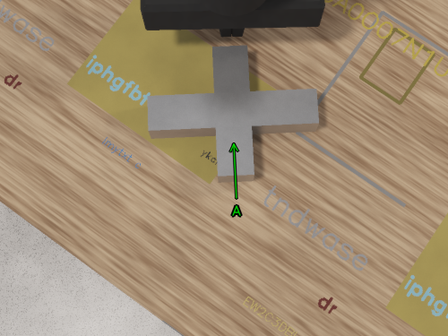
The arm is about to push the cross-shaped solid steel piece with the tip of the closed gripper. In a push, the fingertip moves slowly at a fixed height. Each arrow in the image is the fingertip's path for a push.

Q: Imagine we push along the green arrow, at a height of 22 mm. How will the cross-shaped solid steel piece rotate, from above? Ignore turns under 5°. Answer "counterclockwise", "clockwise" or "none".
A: none
